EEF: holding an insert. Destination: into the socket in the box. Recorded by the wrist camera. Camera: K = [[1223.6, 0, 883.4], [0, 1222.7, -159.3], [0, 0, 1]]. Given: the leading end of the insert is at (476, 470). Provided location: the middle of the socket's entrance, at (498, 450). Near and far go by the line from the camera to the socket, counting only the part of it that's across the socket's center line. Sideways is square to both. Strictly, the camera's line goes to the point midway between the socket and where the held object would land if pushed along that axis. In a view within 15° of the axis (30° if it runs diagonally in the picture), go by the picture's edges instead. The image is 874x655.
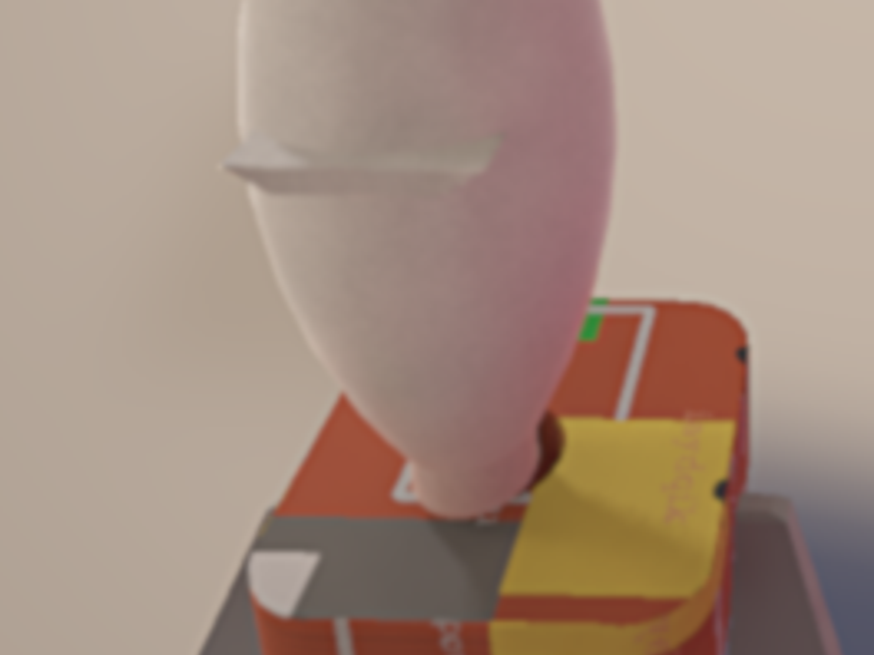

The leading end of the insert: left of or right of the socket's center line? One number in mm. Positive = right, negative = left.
-2.4

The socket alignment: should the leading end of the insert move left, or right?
Right

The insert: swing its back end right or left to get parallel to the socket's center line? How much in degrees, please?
0°

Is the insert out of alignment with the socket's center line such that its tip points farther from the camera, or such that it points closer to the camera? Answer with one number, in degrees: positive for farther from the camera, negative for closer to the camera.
-1

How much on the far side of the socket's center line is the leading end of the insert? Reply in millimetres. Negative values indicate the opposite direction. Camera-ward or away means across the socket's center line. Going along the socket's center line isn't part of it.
-3.2

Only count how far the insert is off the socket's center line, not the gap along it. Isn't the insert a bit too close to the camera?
Yes

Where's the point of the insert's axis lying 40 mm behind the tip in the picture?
(439, 121)

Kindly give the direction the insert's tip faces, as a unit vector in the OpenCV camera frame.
[-0.01, 0.95, 0.30]

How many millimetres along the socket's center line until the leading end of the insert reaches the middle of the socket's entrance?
1.3 mm
